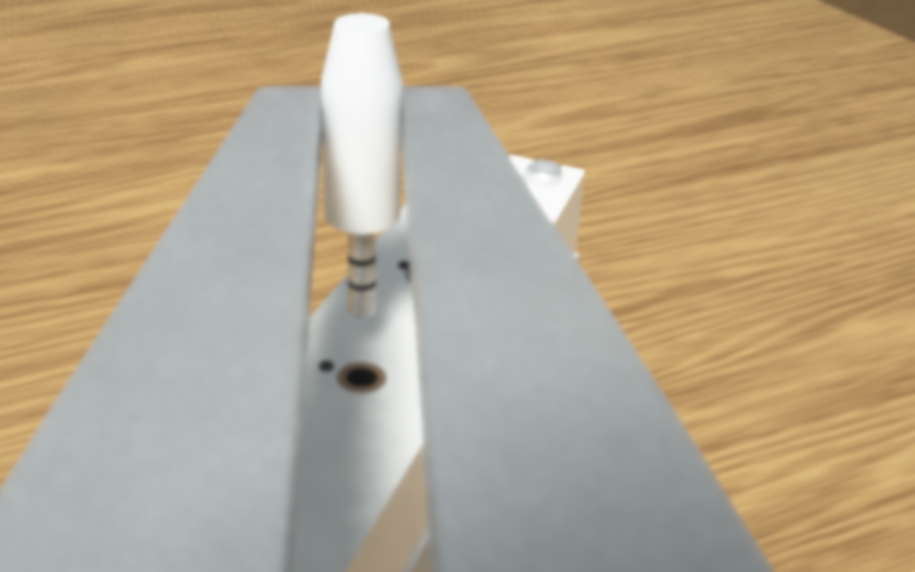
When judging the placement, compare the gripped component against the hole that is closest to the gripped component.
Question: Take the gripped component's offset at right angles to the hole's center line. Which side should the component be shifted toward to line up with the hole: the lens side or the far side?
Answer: the lens side
